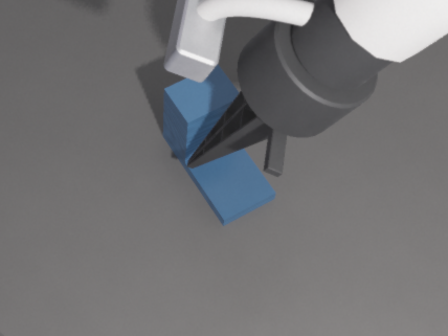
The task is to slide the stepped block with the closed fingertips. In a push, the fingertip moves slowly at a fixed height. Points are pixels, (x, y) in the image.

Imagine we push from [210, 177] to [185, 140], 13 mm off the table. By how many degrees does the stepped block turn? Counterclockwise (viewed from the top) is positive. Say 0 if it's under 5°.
-15
